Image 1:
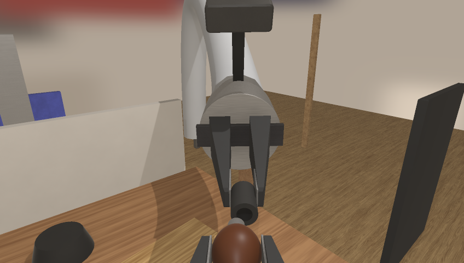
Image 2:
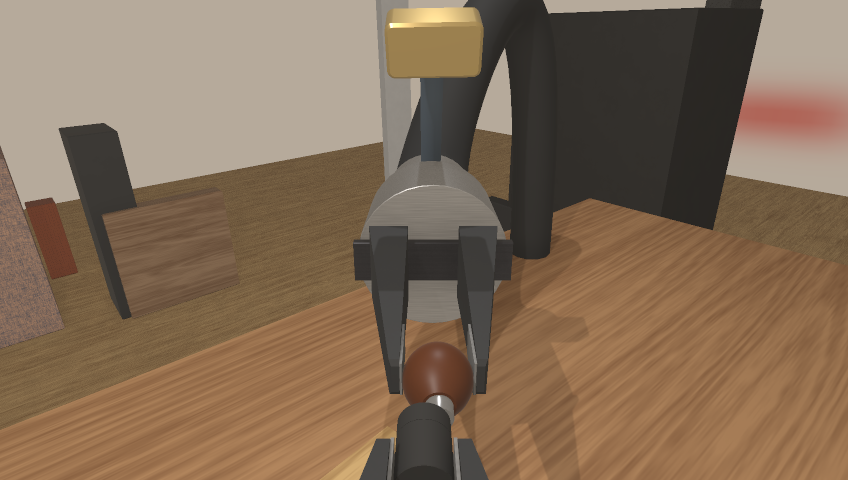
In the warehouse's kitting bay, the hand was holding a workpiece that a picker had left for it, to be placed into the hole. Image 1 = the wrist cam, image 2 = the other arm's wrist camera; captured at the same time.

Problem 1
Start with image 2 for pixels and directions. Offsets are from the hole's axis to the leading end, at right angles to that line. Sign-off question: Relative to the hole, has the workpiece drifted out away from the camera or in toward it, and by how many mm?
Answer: Out away from the camera, 2.7 mm
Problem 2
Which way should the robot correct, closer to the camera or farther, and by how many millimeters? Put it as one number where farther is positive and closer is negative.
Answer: -2.7 mm
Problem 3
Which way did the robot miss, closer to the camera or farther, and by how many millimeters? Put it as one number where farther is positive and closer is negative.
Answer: +2.7 mm
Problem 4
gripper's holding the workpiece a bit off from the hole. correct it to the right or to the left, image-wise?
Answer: to the left
